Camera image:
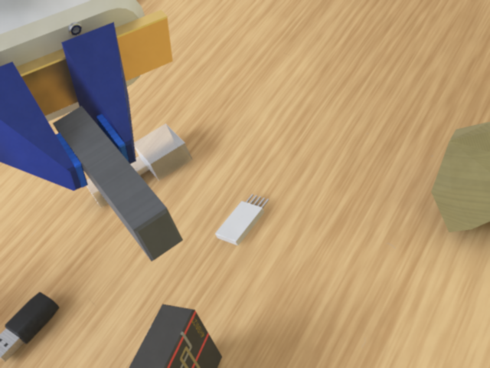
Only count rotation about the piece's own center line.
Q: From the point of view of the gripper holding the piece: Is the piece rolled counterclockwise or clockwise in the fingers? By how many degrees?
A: 9° clockwise

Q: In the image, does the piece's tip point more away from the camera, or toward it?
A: toward
